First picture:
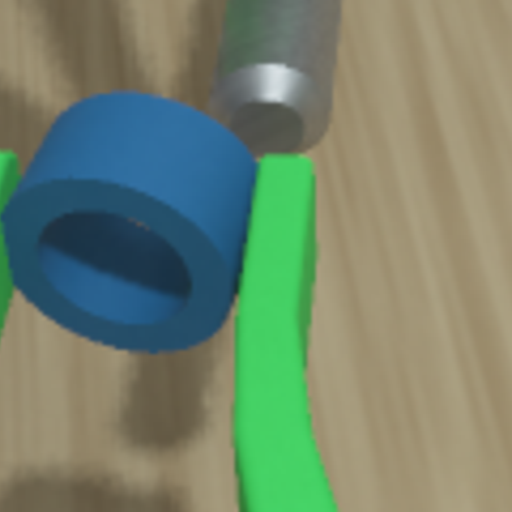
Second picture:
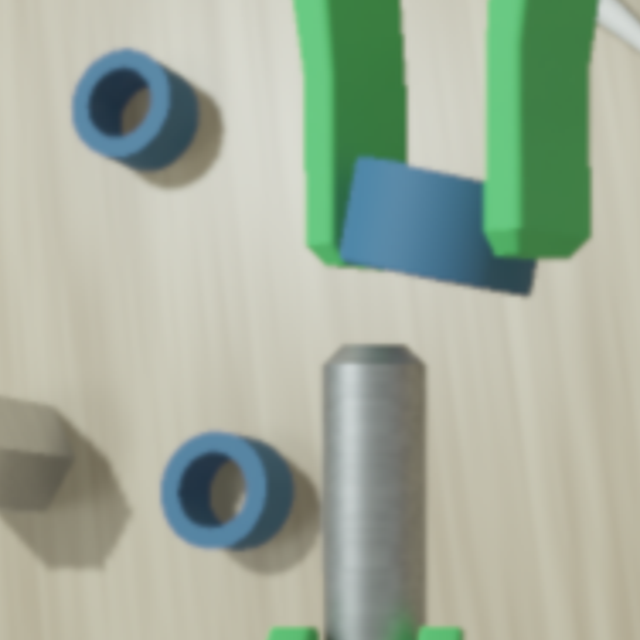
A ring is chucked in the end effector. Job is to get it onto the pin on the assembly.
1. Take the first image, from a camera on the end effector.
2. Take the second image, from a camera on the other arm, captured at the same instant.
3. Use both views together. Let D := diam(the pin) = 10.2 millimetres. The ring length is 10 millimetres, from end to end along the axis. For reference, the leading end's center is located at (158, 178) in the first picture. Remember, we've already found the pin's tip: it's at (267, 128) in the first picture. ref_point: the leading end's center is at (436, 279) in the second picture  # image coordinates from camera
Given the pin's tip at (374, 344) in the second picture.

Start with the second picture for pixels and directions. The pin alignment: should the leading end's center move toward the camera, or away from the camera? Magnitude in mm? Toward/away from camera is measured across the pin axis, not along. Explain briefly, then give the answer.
The second picture: leading end at (436, 279), pin at (374, 344)
The first picture: leading end at (158, 178), pin at (267, 128)
Let g be the gap along the axis, d the offset away from the second picture's camera, and s the offset to the right in the second picture
s ≈ 5.9 mm
In the second picture it looks 6.2 mm out along the axis: 1.0 g - 0.03 d = 6.2
In the first picture it looks -7.9 mm across the axis (right is positive): 0.78 d - 0.62 s = -7.9
Solving: g = 6.0 mm, d = -5.4 mm
=> Away, 5.4 mm

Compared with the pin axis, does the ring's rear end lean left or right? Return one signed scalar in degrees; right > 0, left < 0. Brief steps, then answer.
Leading end at (436, 279)
10 mm back along its center line: (455, 175)
If it were straight, that would be at (435, 174)
The difference has a component of 19.5 px right
At about 10.56 px/mm, that's 19.5 / 10.56 = 1.8 mm
Its rear end leans asin(1.8 / 10) = 10° that way, so its leading end points left
=> +10

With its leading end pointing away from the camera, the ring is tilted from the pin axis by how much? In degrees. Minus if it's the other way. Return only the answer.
+6

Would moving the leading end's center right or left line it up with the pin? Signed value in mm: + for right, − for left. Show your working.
Leading end at (436, 279), pin at (374, 344)
Gap along the axis ≈ 6.1 mm
Pushed straight on, it lands at (436, 342)
Its miss has a component of 61.6 px right
Scale that way ≈ 10.39 px/mm
Offset = 61.6 / 10.39 = 5.9 mm
=> -5.9

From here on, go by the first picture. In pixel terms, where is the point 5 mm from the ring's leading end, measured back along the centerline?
(136, 223)

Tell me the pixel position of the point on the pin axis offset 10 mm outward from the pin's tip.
(255, 213)

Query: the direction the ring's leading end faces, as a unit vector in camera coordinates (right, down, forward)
[0.19, -0.58, 0.79]

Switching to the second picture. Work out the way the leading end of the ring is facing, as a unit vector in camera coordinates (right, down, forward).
[-0.20, 0.98, 0.09]

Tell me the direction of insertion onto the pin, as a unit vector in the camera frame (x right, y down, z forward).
[0.00, 1.00, 0.01]

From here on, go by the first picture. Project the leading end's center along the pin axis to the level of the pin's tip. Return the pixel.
(168, 128)

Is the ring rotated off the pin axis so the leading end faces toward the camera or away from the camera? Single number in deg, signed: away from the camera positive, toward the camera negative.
-5
